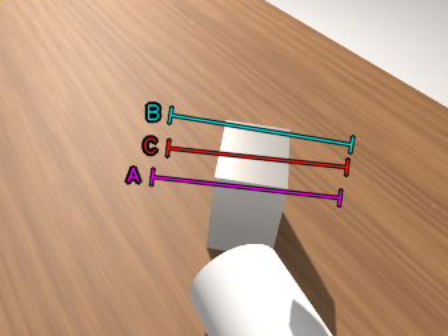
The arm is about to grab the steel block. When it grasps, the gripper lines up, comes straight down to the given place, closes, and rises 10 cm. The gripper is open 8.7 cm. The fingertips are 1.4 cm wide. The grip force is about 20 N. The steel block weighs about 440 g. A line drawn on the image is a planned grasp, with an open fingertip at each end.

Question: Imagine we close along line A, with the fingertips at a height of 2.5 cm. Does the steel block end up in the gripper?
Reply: Yes
